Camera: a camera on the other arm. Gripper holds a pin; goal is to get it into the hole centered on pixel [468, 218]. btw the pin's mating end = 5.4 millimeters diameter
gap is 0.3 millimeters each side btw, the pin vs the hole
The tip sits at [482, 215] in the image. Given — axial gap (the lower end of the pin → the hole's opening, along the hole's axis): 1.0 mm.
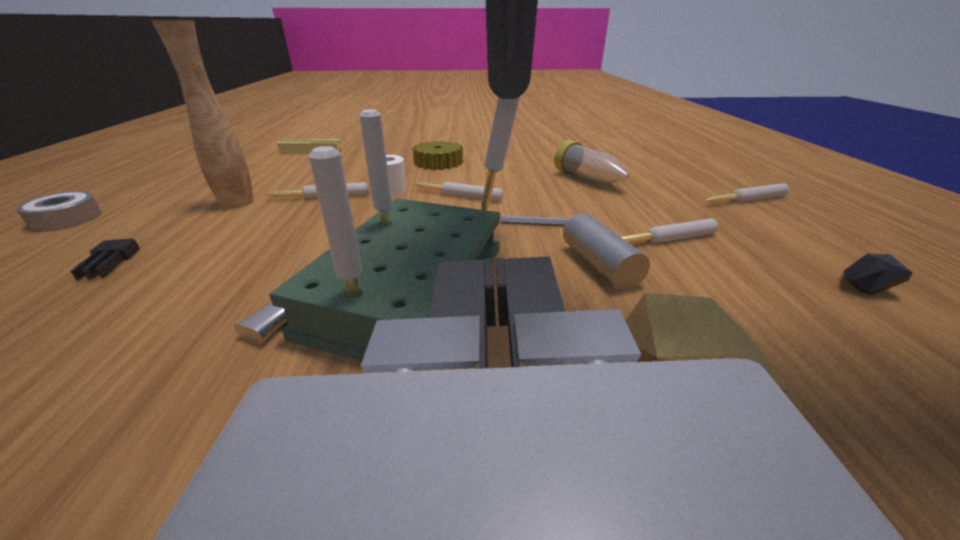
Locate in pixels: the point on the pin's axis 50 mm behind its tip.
[499, 139]
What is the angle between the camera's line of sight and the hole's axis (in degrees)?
65.2°
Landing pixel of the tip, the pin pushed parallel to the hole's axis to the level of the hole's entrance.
[482, 217]
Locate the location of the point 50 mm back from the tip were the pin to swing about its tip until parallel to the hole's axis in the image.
[482, 135]
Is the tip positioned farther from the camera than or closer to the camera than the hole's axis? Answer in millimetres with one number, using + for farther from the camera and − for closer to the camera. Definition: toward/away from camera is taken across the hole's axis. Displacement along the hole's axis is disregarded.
1.7
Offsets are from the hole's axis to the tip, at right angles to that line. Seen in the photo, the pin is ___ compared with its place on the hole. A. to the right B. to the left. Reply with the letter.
A
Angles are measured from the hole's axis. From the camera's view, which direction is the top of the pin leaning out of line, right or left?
Right
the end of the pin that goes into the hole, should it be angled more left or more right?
right
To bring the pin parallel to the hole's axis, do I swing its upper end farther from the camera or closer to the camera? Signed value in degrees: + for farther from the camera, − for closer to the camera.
4.4
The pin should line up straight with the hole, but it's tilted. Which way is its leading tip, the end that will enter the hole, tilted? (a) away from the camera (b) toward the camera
a
